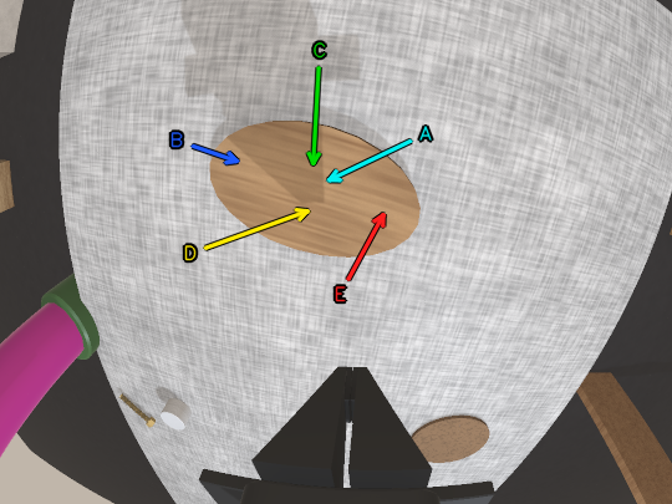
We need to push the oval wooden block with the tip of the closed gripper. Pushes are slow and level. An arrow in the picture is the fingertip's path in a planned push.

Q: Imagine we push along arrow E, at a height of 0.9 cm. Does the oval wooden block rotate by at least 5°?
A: Yes.
